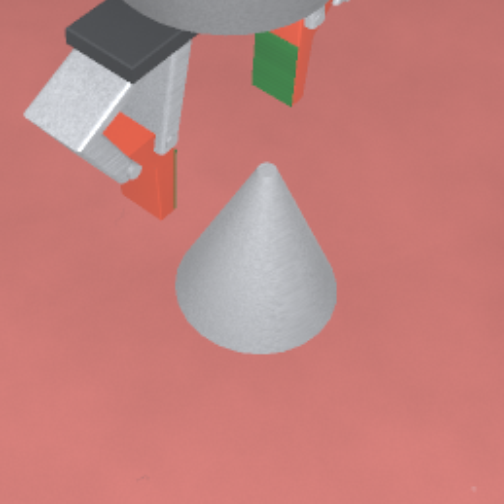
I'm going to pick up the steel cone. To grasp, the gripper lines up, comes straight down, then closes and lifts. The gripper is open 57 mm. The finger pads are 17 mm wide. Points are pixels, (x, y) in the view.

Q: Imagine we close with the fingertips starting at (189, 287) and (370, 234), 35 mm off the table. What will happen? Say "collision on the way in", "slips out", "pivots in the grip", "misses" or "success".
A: slips out
